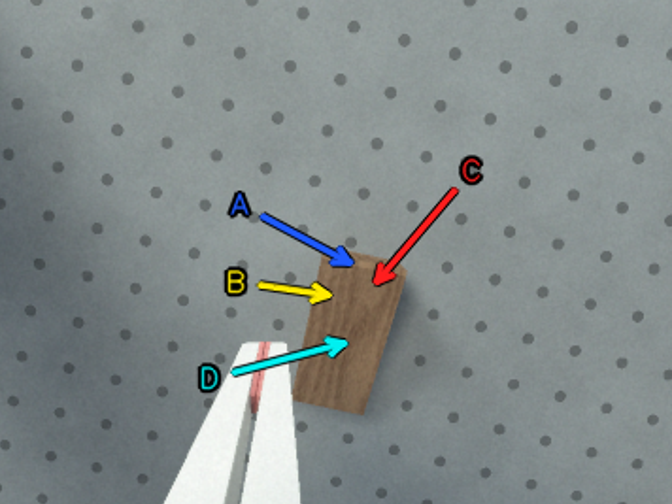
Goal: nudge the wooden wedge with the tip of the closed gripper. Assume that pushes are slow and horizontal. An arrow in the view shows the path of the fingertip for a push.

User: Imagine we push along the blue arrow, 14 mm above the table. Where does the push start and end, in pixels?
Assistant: From [263, 216] to [349, 262]

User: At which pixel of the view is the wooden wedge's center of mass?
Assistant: [349, 315]

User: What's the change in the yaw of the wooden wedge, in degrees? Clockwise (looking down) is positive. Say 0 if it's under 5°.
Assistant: 23
